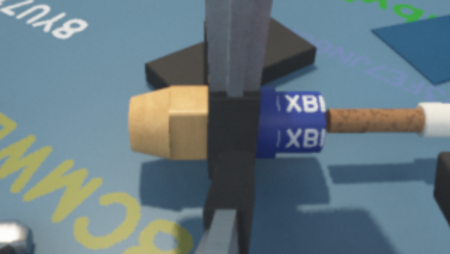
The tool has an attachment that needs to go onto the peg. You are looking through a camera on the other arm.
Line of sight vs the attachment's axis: 77°

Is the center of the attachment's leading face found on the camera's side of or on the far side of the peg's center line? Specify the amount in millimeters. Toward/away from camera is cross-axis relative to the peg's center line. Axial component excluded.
2 mm to the camera's side
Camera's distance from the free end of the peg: 17.3 cm
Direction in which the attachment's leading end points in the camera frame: [0.99, -0.02, 0.16]
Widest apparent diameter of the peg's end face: 25 px
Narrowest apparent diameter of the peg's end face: 6 px
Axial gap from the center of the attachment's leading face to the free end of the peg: 4 mm
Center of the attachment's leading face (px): (318, 122)
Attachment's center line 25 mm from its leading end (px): (241, 122)
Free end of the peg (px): (328, 121)

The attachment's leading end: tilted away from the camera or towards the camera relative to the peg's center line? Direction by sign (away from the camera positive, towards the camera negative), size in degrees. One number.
-1
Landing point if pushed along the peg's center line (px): (329, 122)
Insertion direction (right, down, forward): [0.98, -0.03, 0.17]
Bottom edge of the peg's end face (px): (328, 133)
